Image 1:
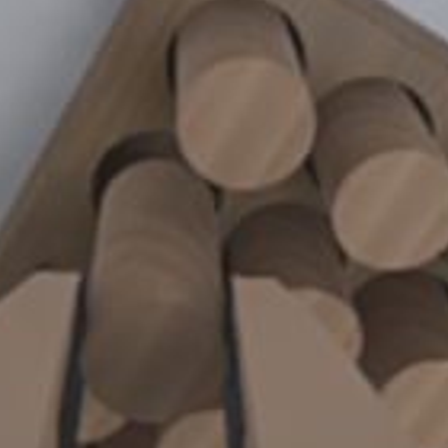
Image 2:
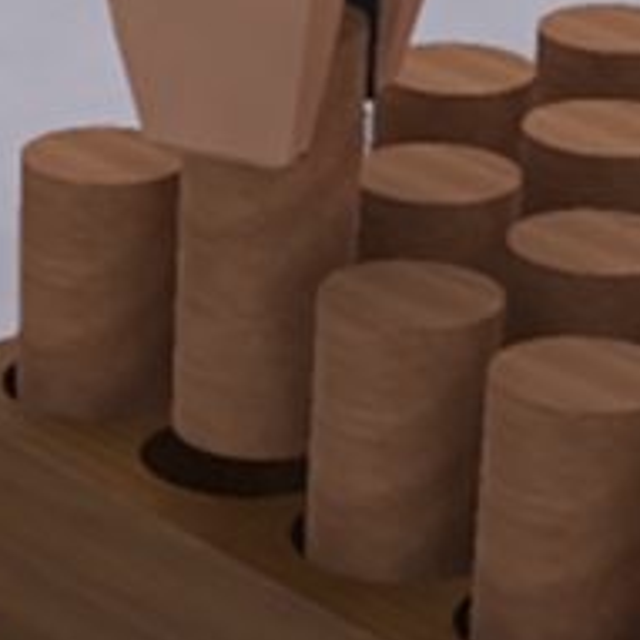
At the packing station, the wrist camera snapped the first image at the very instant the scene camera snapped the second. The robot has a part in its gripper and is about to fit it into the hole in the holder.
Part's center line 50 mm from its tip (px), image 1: x=154, y=347
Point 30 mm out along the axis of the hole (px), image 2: x=250, y=241
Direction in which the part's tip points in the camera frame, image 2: [0.01, 0.89, 0.46]
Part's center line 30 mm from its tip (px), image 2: x=269, y=207

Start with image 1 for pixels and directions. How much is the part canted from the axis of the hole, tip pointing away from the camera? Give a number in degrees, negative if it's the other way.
0

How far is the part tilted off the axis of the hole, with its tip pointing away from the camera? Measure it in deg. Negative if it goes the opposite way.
0
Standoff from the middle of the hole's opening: 4.8 mm
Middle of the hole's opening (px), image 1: x=157, y=193
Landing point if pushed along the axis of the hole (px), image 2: x=258, y=457

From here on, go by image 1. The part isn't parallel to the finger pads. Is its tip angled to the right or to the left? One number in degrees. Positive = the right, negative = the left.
0

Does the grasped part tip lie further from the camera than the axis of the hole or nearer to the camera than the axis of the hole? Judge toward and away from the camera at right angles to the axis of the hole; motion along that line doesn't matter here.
Further
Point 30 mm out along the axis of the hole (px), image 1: x=154, y=262
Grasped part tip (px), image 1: x=158, y=212
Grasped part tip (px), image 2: x=259, y=424
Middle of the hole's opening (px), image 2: x=242, y=456
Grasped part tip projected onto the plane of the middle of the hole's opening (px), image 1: x=159, y=202
